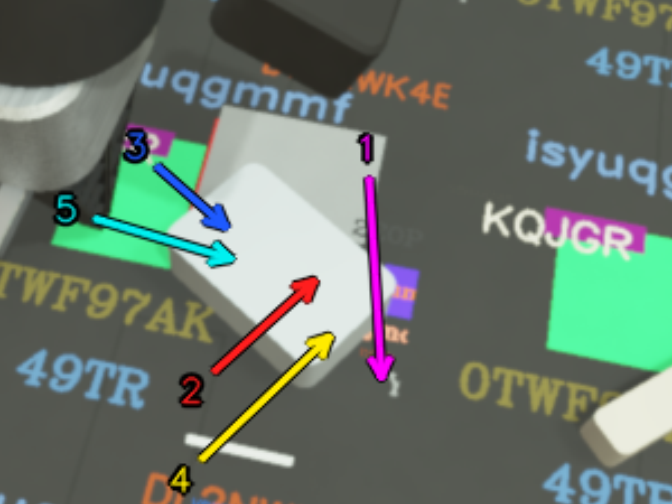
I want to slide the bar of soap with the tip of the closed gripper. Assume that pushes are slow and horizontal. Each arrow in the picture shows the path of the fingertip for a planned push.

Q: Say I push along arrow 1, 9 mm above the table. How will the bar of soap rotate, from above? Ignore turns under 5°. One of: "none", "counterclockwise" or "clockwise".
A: clockwise
